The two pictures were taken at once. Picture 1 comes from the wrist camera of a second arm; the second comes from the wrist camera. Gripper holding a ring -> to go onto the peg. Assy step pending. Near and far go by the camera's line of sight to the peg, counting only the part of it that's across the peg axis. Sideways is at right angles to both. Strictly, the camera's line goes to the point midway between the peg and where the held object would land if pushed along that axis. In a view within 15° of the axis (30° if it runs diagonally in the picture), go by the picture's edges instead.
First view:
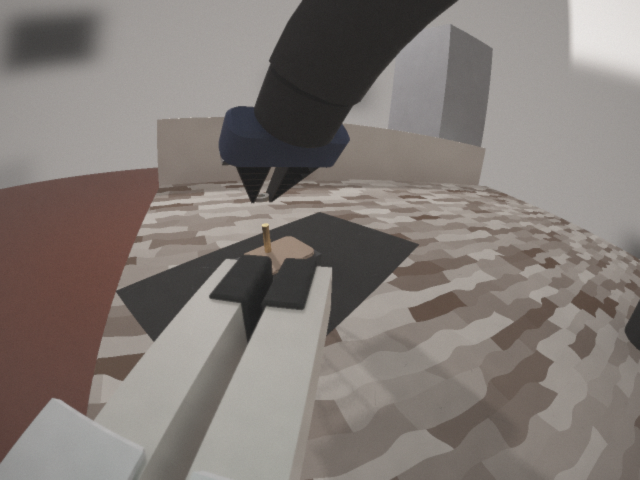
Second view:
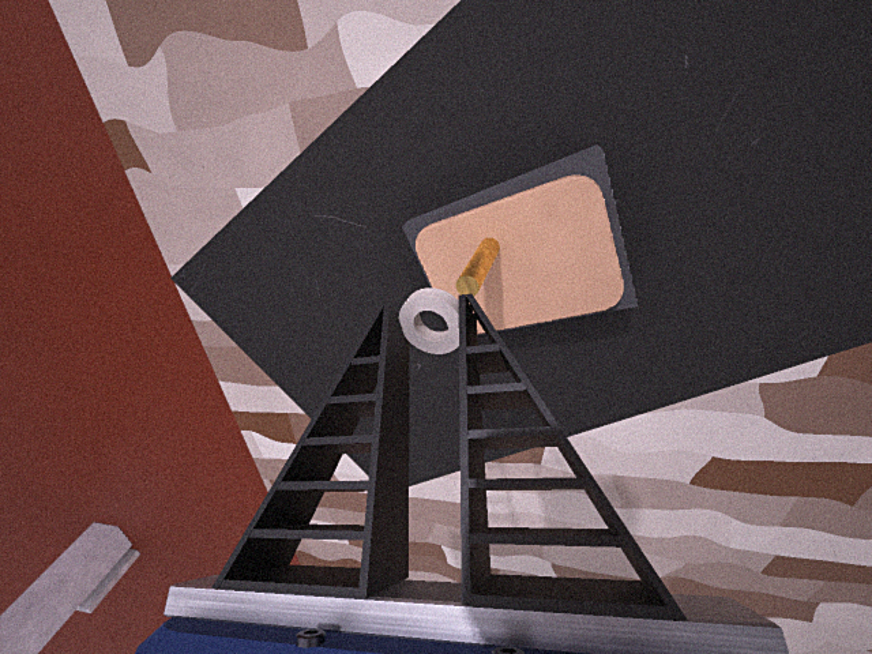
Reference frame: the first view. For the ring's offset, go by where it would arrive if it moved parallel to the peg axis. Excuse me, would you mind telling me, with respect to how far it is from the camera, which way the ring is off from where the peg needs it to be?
Too far from the camera
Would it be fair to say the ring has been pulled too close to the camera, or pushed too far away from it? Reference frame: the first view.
pushed
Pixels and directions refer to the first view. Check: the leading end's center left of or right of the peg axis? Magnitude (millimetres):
1.6 mm left
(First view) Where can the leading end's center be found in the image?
[261, 199]
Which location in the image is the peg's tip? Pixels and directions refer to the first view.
[265, 225]
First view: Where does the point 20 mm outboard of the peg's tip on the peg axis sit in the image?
[263, 208]
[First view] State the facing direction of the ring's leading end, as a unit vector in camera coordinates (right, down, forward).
[0.01, 0.87, 0.49]
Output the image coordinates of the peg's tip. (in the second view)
[467, 286]
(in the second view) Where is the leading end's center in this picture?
[436, 317]
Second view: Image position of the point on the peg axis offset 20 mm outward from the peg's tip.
[449, 317]
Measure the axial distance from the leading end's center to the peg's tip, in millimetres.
29.1
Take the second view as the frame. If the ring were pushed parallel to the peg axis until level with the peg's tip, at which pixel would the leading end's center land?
[464, 271]
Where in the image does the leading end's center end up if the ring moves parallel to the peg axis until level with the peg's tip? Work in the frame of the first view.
[263, 223]
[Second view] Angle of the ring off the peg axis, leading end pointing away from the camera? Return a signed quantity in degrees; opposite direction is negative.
-0.1
